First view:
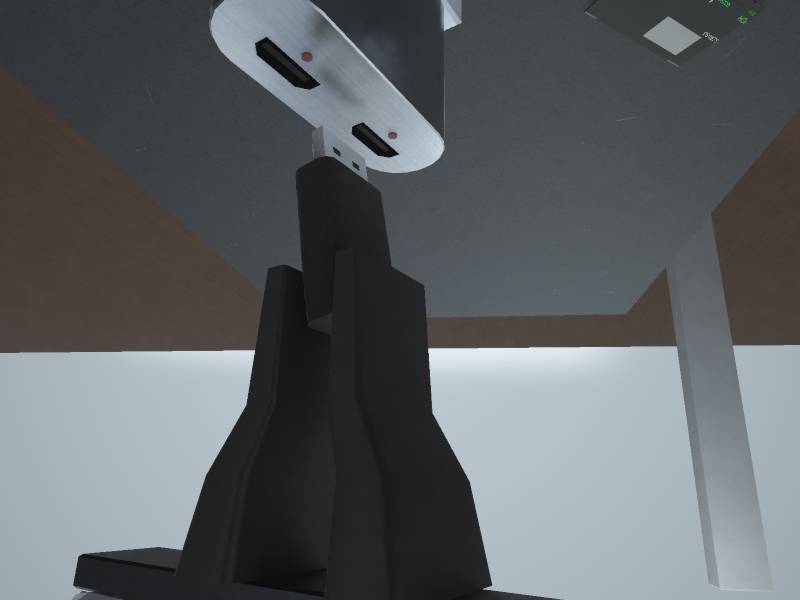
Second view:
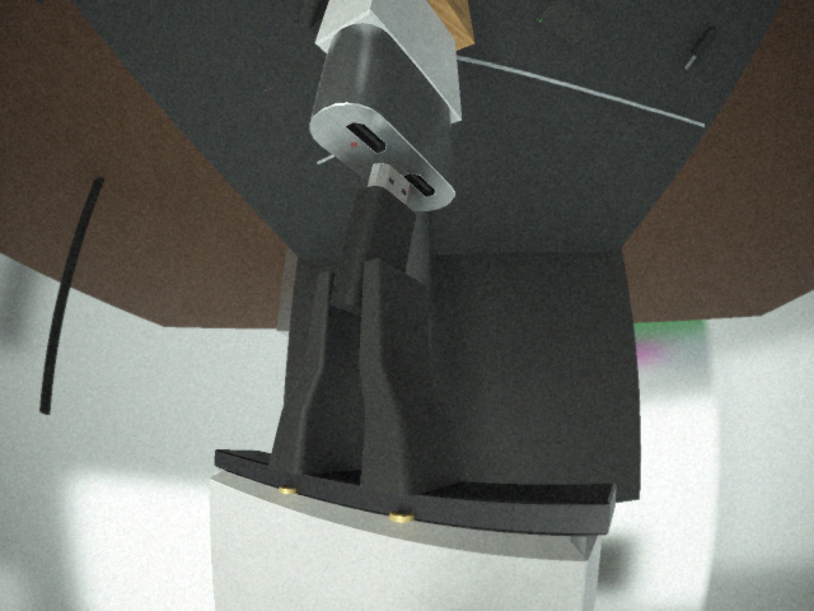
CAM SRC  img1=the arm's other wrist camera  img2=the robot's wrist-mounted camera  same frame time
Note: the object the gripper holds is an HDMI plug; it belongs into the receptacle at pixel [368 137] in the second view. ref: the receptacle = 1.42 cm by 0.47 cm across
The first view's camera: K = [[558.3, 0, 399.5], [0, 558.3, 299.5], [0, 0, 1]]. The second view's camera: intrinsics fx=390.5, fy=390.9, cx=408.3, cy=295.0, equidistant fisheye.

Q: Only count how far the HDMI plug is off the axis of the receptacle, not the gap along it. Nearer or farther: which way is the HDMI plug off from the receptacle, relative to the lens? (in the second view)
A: Farther
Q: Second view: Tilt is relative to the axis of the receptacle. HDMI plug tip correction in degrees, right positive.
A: -8
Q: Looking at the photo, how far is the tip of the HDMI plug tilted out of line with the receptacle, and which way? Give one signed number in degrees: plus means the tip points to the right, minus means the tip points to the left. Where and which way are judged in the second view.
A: 8°
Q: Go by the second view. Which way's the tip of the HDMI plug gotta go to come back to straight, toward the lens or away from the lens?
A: Away
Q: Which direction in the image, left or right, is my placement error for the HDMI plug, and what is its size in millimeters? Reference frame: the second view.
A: Right, 7.9 mm
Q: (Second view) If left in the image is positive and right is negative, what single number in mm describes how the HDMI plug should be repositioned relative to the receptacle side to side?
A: +7.9 mm
